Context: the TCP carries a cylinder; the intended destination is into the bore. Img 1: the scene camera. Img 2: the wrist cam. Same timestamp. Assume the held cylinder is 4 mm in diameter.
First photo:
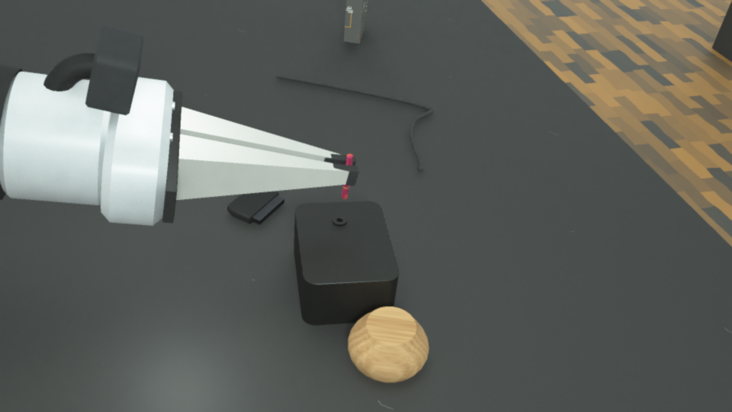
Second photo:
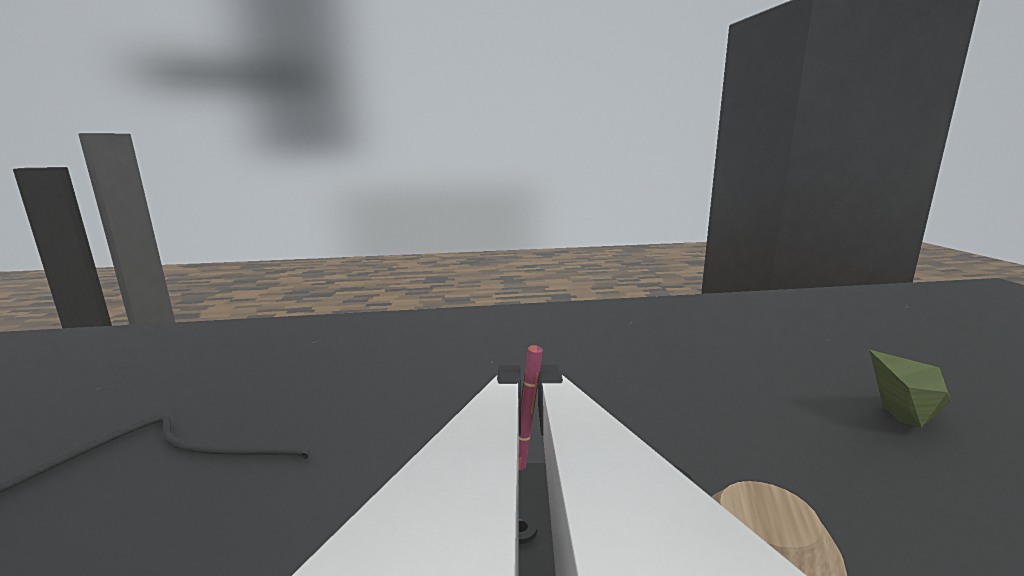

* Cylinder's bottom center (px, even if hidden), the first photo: [344, 197]
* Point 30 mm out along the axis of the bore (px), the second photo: [518, 438]
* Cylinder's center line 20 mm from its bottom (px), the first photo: [347, 175]
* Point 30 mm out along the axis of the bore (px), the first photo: [342, 184]
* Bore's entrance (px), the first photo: [339, 219]
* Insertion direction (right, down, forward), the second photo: [0.02, 0.95, 0.30]
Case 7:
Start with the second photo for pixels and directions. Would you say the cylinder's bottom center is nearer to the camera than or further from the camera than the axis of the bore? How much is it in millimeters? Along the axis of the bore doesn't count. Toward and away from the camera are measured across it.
2.1 mm further
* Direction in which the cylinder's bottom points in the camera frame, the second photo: [-0.12, 0.95, 0.29]
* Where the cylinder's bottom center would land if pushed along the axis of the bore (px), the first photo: [342, 219]
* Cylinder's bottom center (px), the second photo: [518, 466]
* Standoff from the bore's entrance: 19.2 mm
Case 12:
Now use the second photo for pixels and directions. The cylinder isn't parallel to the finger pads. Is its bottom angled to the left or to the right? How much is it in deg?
8° left
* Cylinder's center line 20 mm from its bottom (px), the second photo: [527, 406]
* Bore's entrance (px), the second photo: [519, 525]
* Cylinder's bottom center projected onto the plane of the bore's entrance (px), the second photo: [519, 520]
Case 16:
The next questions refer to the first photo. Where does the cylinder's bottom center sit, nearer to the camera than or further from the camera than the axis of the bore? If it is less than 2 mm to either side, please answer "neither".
neither
